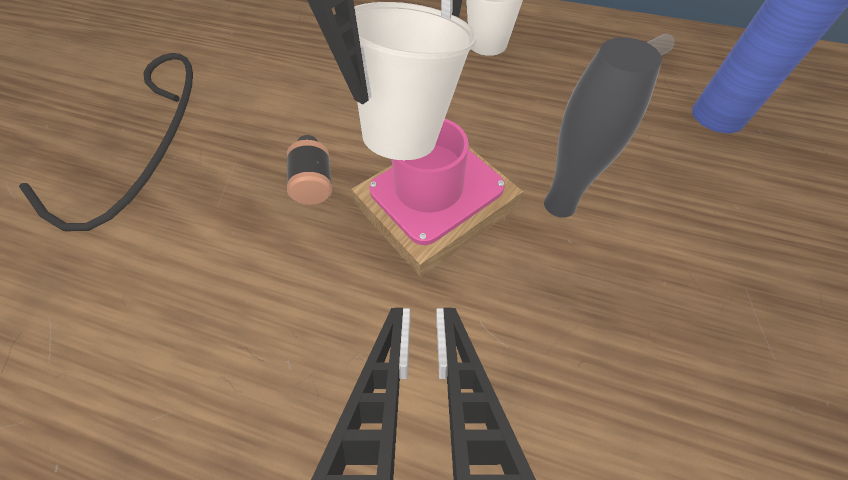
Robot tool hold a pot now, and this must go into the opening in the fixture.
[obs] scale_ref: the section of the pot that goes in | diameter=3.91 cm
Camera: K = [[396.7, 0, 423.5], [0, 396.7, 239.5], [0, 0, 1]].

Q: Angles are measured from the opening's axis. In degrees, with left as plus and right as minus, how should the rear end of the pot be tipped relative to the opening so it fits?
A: +8°
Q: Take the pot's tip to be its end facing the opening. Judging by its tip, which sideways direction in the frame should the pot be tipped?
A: Right
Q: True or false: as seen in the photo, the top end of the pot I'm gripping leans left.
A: False
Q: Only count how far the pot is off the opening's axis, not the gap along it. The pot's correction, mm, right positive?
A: 17.1 mm
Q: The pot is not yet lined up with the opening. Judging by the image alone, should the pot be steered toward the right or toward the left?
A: Toward the right
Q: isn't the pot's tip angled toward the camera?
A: yes
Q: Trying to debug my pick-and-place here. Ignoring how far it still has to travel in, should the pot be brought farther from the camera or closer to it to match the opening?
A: Farther
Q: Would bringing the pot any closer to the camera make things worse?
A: Yes
